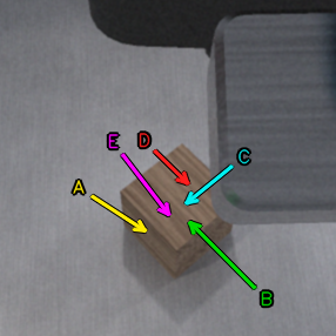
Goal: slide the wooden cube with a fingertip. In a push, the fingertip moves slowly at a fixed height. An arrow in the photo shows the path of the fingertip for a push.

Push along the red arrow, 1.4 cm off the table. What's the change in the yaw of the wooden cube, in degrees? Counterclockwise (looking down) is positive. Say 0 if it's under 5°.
-25
